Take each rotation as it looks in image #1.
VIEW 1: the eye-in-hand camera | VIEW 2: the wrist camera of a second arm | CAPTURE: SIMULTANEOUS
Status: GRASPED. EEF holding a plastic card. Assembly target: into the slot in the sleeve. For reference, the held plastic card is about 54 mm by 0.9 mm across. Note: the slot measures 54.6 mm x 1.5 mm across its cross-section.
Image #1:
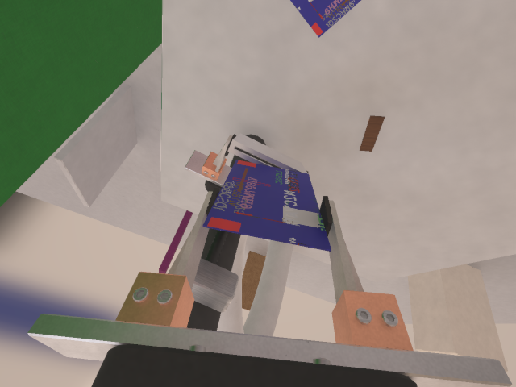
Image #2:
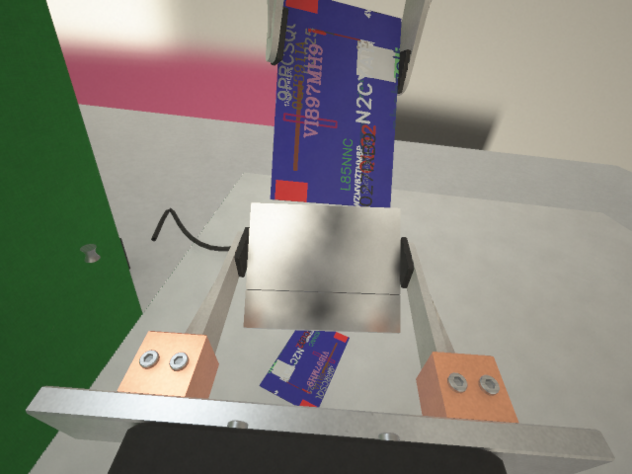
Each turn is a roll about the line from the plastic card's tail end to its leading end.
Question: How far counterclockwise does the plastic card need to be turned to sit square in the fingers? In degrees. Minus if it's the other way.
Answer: 8
